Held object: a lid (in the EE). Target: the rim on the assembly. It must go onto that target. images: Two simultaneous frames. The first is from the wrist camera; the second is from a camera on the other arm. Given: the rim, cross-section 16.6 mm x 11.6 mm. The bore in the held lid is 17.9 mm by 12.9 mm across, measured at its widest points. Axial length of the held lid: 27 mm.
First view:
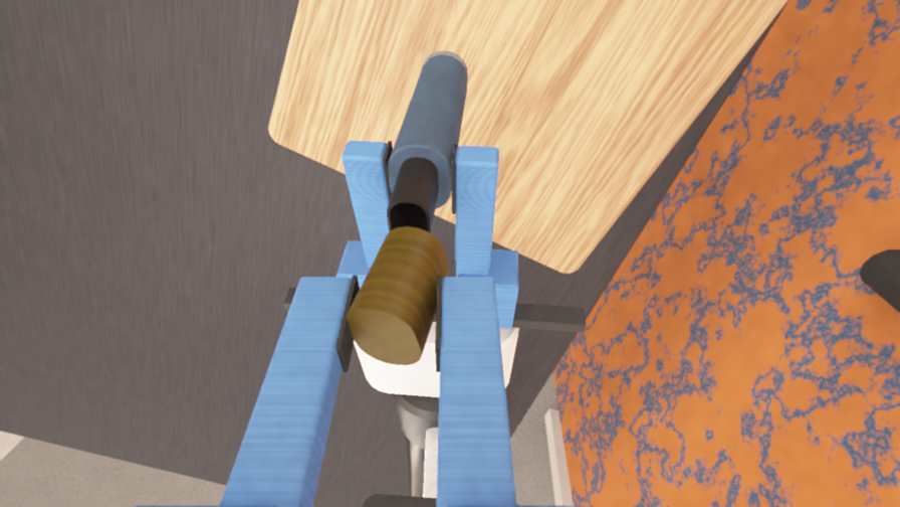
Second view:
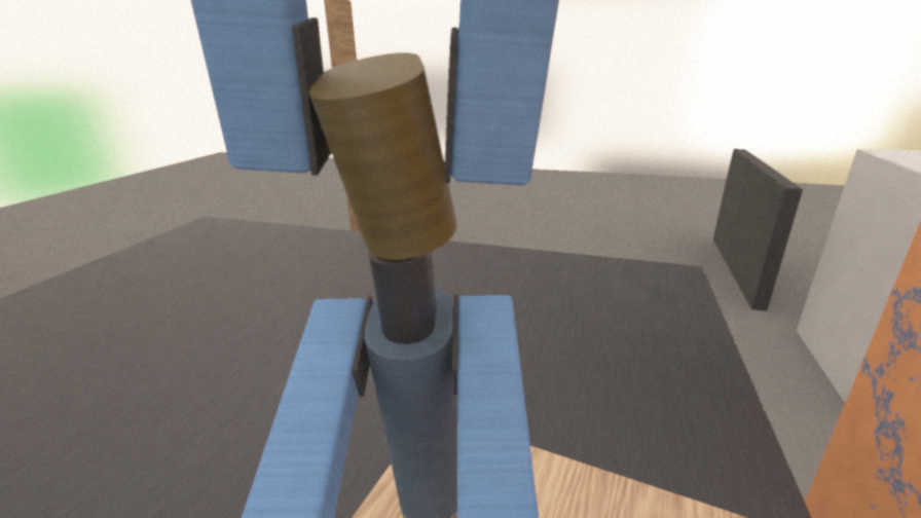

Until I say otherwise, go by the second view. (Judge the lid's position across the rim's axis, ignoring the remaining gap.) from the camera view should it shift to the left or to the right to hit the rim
to the left

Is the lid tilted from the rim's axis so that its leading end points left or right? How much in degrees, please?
8° right

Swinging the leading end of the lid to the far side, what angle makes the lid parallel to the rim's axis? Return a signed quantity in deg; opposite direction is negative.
0

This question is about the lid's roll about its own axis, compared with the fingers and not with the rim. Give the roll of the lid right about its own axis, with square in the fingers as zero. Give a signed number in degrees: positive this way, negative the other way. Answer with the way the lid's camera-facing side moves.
+10

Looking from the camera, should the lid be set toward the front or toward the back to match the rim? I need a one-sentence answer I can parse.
It should be set toward the back.

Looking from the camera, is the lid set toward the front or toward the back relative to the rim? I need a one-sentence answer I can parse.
It is set toward the front.

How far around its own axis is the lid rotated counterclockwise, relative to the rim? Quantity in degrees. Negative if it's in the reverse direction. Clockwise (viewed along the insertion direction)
+10

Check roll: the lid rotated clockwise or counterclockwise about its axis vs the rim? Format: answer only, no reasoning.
Counterclockwise

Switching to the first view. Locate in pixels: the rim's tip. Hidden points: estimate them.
(408, 224)

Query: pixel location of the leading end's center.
(417, 256)

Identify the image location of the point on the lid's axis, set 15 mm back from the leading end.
(399, 299)

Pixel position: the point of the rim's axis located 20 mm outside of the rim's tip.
(395, 278)

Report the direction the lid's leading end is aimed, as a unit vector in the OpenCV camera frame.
[0.23, -0.69, 0.69]

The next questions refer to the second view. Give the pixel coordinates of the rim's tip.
(400, 240)

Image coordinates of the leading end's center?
(410, 224)

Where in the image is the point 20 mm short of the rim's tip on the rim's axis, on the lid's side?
(388, 143)

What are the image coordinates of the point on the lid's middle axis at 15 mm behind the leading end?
(388, 146)

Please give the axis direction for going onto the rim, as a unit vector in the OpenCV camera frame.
[0.03, 0.82, 0.57]

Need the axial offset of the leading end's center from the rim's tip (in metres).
0.0069

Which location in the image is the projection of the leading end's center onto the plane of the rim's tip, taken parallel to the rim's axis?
(413, 255)

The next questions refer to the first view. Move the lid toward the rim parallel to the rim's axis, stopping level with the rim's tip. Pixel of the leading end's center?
(421, 239)

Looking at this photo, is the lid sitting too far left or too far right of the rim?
It's sitting too far right.

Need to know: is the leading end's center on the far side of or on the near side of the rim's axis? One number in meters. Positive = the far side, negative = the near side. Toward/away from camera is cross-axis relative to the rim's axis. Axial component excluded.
+0.0044
